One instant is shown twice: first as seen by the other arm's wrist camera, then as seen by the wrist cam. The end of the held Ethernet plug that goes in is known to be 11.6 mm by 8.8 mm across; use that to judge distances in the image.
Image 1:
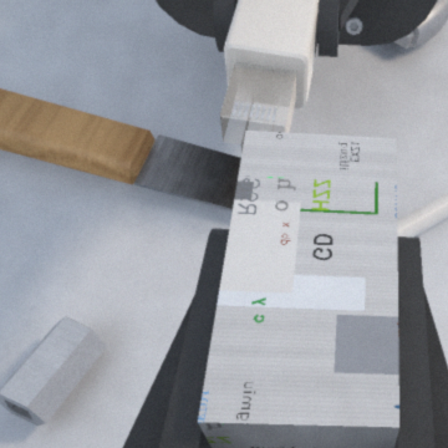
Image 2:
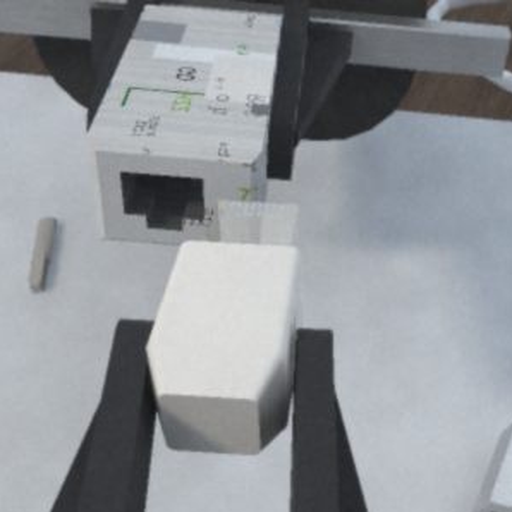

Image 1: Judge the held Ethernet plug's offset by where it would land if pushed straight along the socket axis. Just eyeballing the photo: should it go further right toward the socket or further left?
It should go further right.
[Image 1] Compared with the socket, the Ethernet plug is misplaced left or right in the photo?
Left
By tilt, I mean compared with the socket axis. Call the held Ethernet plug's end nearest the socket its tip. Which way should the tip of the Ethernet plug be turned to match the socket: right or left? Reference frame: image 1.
Right
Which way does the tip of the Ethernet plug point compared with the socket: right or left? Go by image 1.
Left
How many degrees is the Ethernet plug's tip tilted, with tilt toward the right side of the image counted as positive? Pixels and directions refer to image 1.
-3.2°
